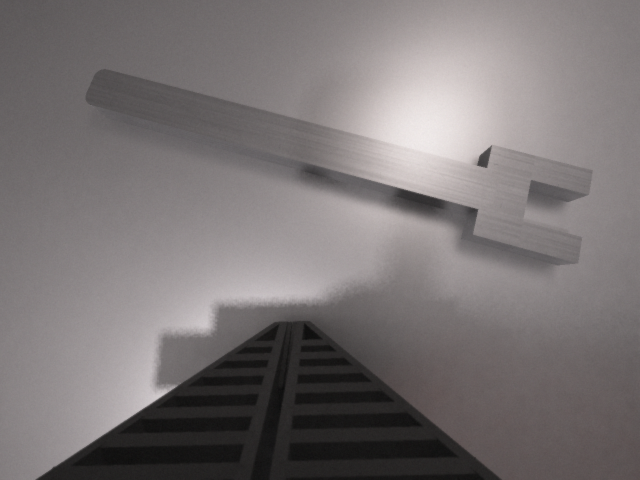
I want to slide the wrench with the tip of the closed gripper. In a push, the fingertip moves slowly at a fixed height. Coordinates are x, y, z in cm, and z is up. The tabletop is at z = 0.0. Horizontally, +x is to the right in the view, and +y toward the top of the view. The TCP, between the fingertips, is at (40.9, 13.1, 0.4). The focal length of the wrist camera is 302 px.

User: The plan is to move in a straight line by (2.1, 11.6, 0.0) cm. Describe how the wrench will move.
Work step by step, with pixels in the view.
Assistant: The push goes from (293, 333) to (355, 5).
In the view, it goes mostly up.
The center of mass is at (347, 158).
The push's line passes left of the center of mass.
Pushing up, left of the center of mass, turns it clockwise.
Answer: It slides, and turns clockwise by about 35° (seen from above).
